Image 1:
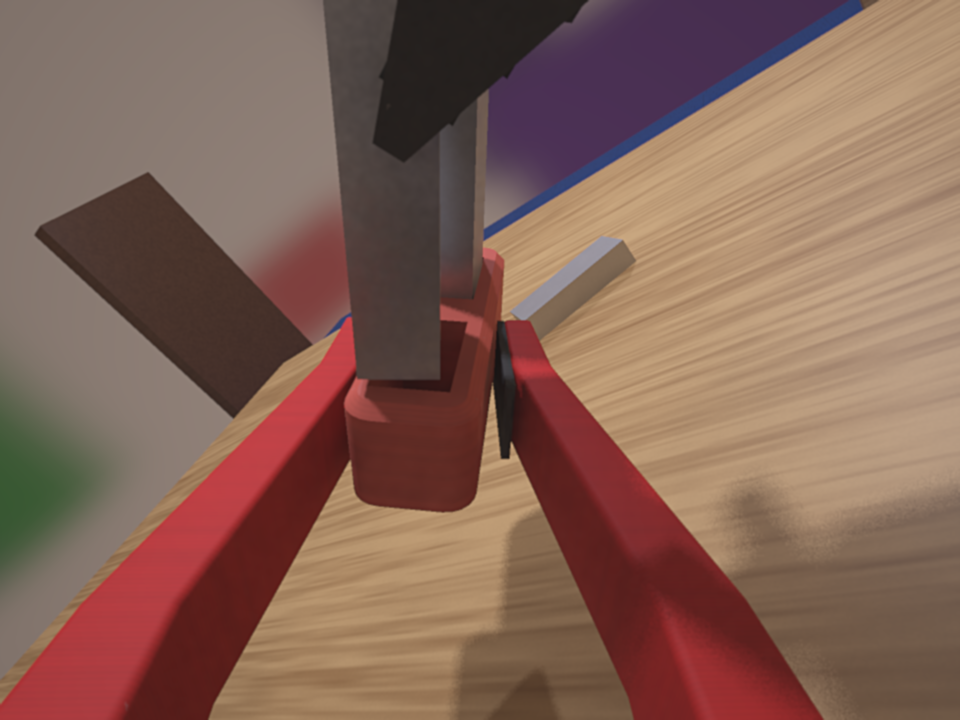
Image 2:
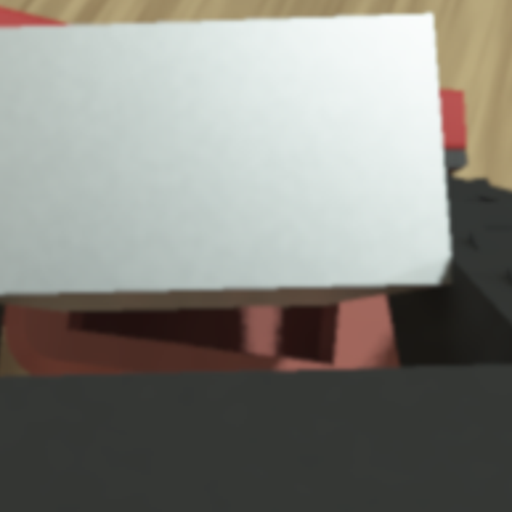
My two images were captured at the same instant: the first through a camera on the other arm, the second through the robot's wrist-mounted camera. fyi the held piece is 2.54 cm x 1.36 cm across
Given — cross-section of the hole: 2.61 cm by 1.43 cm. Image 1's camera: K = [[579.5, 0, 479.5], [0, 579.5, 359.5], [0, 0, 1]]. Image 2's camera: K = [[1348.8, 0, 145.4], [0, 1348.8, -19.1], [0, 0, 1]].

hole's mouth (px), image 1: [422, 350]
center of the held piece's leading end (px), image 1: [403, 341]
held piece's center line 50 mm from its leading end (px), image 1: [390, 27]
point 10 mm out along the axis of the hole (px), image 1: [421, 302]
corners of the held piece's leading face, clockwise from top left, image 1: [372, 310], [440, 311], [440, 379], [357, 379]
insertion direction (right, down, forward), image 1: [-0.03, 0.85, 0.52]
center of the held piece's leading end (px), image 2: [191, 235]
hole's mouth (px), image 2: [208, 272]
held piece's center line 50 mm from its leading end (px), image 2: [191, 181]
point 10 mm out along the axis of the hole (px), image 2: [209, 268]
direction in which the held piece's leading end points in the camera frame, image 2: [0.03, 0.25, 0.97]
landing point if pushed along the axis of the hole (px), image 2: [191, 237]
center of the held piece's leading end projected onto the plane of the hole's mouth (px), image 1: [403, 354]

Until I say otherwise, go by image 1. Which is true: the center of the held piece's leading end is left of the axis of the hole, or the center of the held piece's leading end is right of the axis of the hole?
left

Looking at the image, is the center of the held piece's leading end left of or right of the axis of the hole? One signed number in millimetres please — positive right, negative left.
-3.5

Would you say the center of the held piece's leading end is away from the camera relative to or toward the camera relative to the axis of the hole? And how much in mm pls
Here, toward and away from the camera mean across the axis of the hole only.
toward, 1.3 mm

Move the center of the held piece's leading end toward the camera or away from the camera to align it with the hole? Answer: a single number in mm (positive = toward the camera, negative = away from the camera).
-1.3

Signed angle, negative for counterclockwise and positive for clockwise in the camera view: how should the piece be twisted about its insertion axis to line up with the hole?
9°

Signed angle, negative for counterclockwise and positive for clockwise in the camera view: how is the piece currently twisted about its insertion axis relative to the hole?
-9°

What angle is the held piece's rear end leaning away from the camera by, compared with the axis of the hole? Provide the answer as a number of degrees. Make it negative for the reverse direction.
0

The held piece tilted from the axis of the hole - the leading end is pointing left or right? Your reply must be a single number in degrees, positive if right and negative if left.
0

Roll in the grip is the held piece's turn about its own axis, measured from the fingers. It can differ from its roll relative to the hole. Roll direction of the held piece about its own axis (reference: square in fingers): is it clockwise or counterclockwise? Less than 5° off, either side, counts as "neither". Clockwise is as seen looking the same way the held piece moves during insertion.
neither
